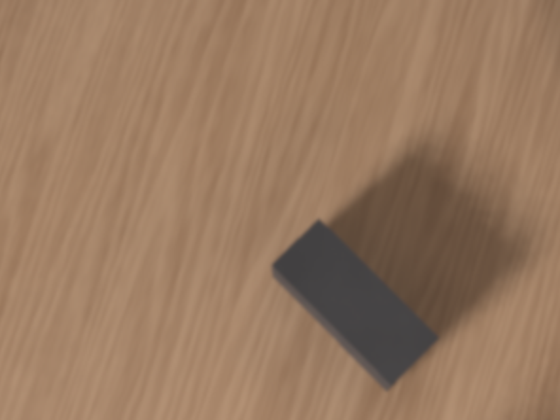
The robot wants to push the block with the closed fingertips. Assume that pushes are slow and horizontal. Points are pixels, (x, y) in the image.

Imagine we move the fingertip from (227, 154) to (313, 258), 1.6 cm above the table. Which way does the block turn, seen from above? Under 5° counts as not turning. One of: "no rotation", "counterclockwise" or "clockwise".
no rotation

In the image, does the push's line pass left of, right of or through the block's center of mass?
Through it

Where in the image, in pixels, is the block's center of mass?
(353, 306)
